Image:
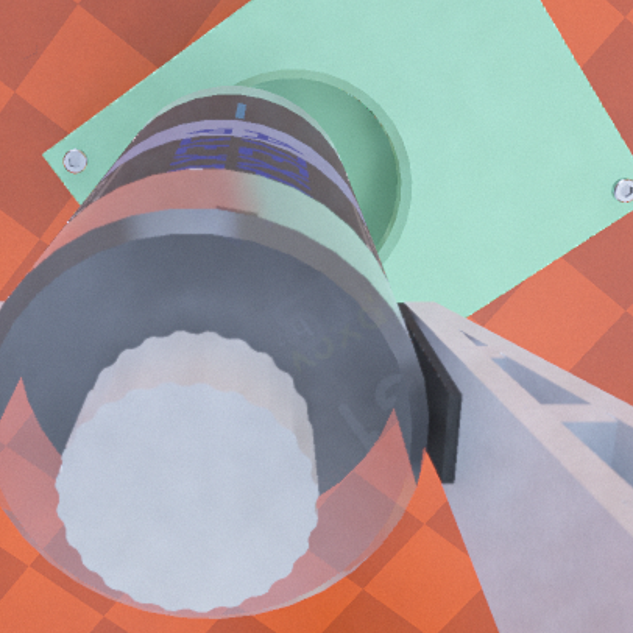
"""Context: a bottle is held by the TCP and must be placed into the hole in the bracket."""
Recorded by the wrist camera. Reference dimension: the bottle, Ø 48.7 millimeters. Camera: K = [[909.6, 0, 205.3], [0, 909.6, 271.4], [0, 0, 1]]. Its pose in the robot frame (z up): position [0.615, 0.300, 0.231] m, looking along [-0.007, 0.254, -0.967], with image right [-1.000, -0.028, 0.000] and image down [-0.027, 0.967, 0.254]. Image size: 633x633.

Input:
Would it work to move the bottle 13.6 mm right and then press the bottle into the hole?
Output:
No. Tilt the bottle's tail end 4° right and 4° up in the image, pivoting on its leading end. Then make that move, and slide it straight in.
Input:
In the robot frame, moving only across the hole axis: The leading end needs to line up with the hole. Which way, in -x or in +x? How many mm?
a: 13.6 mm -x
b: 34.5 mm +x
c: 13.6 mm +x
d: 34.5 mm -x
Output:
a
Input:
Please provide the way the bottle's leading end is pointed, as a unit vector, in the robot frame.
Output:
[-0.06, -0.07, -1.00]
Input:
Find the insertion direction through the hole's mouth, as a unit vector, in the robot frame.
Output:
[0.00, 0.00, -1.00]
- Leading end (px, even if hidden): (232, 200)
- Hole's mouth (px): (291, 192)
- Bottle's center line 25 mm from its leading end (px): (227, 232)
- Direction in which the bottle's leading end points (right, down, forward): [0.06, -0.31, 0.95]
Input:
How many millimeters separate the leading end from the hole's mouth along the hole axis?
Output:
Can't tell exactly when looking along the axis: probably 0 to 16 mm. A side view would settle it.
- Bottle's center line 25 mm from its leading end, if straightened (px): (235, 224)
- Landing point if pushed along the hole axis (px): (230, 191)
